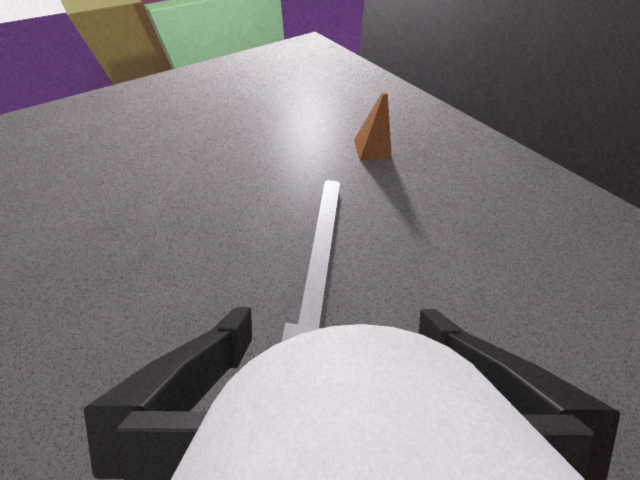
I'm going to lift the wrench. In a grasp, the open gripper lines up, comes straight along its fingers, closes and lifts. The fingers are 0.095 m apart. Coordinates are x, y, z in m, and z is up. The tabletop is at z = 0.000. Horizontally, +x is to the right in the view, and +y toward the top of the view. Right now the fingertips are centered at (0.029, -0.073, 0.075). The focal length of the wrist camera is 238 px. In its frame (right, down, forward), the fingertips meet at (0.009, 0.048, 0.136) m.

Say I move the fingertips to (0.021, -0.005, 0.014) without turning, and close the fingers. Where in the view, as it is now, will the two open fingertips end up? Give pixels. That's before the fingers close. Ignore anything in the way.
(269, 264) and (370, 265)

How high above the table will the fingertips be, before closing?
0.014 m

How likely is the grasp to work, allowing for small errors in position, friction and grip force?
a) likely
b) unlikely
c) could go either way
a
